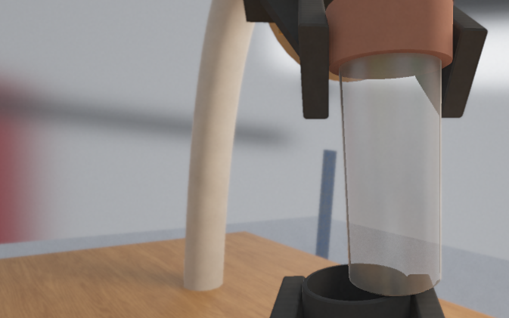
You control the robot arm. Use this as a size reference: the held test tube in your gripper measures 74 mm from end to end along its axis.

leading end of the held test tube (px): (394, 277)
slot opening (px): (355, 279)
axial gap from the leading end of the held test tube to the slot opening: 1 mm
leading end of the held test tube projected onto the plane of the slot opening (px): (394, 280)
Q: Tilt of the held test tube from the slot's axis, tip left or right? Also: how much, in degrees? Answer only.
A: 1° right
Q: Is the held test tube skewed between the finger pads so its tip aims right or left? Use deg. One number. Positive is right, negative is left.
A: 1
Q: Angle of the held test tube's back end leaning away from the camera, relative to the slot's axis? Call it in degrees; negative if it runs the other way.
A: -2
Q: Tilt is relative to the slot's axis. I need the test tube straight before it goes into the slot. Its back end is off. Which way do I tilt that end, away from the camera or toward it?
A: Away from the camera.
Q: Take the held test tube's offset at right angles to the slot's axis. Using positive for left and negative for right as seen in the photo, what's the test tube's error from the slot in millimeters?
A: -12 mm
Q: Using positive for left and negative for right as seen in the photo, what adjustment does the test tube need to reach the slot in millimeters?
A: +12 mm
